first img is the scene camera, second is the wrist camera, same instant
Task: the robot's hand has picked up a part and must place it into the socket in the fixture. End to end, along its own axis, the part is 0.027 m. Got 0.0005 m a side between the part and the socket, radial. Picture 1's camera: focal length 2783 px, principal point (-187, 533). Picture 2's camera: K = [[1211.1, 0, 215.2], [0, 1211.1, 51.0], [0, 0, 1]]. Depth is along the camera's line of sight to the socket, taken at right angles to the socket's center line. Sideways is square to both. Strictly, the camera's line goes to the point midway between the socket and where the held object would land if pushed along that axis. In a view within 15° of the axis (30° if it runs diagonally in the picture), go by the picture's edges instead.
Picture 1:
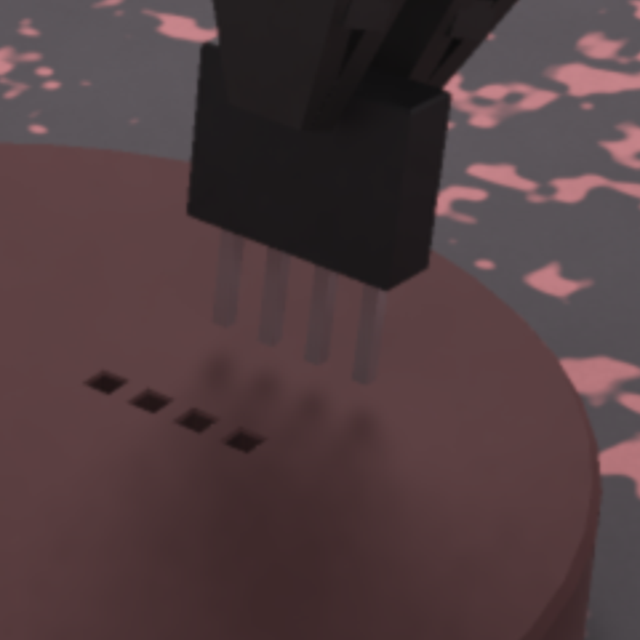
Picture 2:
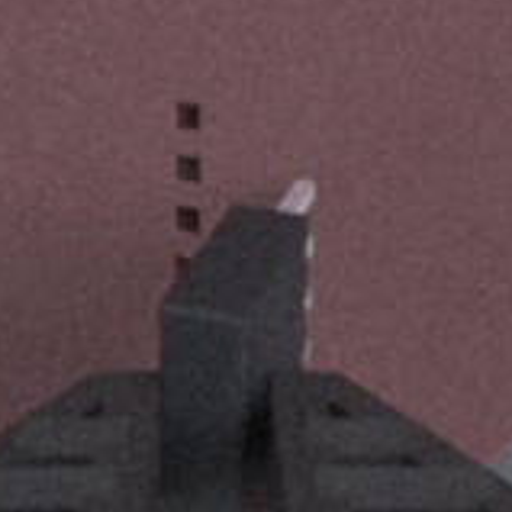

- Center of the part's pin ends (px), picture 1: (292, 350)
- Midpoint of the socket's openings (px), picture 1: (173, 410)
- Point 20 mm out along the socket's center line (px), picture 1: (177, 208)
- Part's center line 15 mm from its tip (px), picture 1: (309, 197)
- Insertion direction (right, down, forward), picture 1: [0.06, 0.82, 0.57]
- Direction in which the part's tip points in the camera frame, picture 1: [-0.01, 0.85, 0.53]
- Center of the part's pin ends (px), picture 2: (302, 268)
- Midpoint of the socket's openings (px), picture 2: (185, 195)
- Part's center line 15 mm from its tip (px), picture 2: (253, 358)
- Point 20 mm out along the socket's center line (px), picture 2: (79, 293)
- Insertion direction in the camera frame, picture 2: [0.39, -0.27, 0.88]
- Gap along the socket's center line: 2.0 mm
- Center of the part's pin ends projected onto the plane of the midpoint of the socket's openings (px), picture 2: (309, 259)
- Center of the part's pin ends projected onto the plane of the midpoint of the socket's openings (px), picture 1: (291, 369)
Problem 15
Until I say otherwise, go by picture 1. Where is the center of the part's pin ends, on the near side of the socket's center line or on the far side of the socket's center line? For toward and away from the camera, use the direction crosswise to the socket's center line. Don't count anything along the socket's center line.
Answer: Far side
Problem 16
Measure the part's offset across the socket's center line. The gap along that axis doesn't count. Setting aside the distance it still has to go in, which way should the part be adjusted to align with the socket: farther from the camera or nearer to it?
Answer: Nearer
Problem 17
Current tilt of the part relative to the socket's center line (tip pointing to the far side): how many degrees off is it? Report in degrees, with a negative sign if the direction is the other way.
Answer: -3
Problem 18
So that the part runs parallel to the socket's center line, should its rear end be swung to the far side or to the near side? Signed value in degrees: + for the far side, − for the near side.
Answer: -3
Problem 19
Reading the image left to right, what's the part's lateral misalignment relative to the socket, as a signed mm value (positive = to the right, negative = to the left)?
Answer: +10.3 mm
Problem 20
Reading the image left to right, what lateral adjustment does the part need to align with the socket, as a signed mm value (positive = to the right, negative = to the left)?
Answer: -10.3 mm
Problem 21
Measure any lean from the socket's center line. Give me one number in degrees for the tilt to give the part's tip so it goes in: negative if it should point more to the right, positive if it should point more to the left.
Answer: -3°
